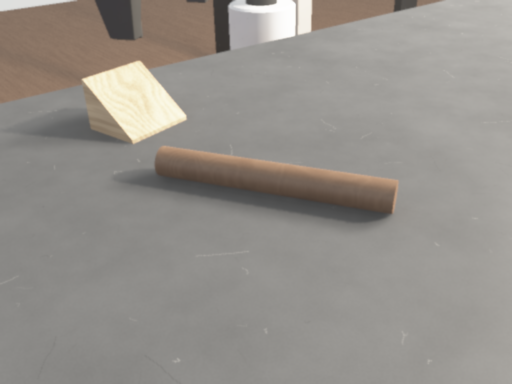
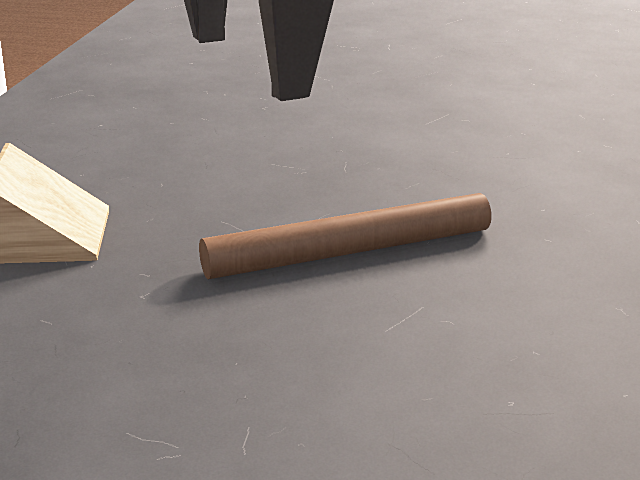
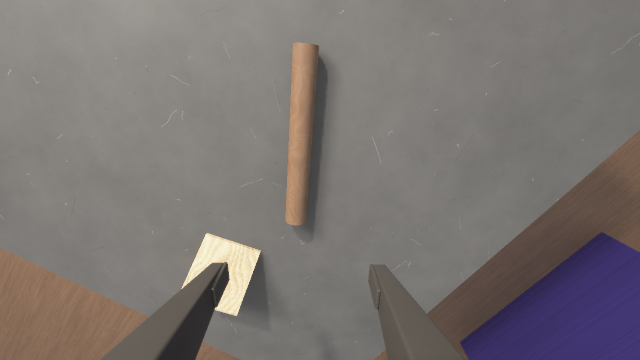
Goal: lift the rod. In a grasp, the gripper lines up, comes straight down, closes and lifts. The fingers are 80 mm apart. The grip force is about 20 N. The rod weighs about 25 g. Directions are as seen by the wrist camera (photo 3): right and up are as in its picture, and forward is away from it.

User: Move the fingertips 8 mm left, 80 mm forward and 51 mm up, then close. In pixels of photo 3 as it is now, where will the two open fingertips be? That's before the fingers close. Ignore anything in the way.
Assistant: (252, 180) and (343, 181)

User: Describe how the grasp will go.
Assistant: It's held firmly, and lifts cleanly.
